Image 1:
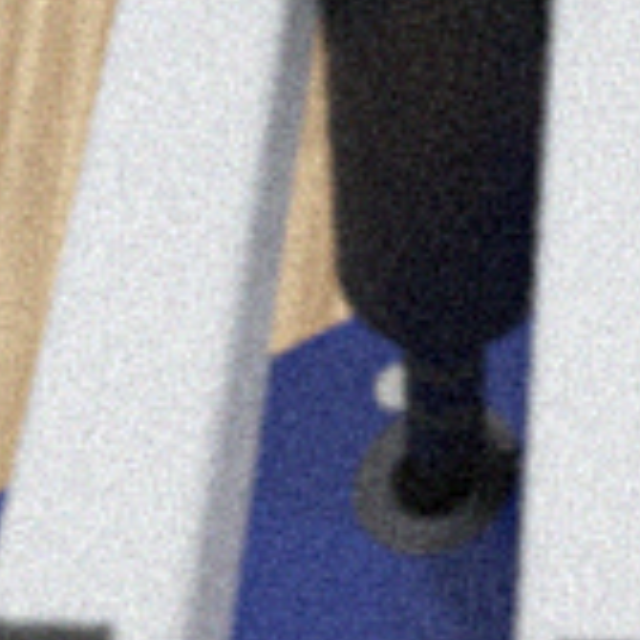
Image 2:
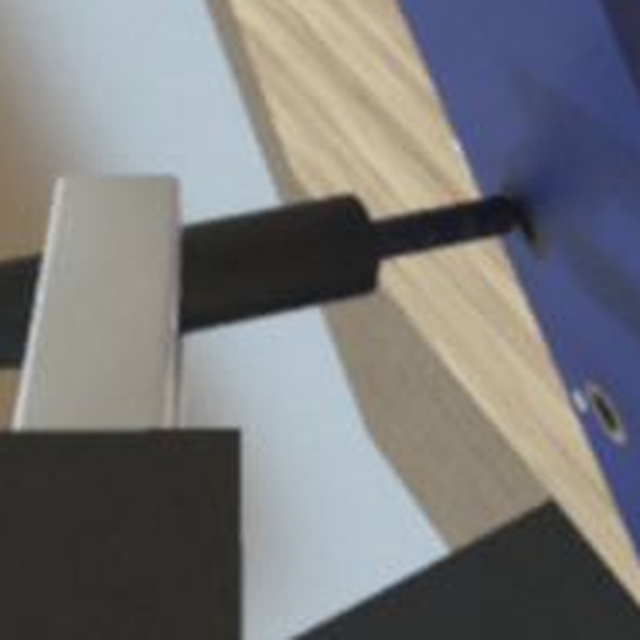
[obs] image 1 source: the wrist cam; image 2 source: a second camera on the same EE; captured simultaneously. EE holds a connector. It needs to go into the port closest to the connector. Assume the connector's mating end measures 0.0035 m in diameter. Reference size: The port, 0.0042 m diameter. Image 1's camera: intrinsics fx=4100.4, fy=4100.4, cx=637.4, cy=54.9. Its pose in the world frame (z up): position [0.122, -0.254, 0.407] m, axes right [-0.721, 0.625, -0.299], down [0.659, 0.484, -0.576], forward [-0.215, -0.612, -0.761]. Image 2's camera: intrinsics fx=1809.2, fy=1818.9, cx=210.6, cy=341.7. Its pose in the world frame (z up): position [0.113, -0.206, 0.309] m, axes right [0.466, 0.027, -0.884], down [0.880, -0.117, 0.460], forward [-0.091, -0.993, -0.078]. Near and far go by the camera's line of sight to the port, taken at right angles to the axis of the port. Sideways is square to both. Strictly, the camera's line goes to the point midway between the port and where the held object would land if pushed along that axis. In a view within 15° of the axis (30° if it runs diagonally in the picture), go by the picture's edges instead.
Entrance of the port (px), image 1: (436,477)
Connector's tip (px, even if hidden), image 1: (445,443)
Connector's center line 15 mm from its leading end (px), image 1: (442,246)
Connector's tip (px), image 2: (510,213)
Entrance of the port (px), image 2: (523,221)
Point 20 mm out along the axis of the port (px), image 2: (315,331)
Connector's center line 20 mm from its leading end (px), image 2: (291,257)
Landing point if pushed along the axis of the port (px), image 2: (515,210)
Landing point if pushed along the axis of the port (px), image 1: (450,450)
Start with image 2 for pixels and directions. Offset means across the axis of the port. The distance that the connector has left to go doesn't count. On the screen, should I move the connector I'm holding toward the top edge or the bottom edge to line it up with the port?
bottom
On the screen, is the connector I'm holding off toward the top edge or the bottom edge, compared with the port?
top
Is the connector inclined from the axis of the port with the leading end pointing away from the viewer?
Yes
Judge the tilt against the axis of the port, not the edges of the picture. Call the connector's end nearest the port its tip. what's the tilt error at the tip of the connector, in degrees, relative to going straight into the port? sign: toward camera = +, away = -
-12.7°
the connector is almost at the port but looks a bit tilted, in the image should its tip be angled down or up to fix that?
its tip should be angled up.
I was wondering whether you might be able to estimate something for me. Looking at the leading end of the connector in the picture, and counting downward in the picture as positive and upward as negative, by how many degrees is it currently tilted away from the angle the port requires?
+14.5°
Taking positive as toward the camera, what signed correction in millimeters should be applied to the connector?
+0.6 mm
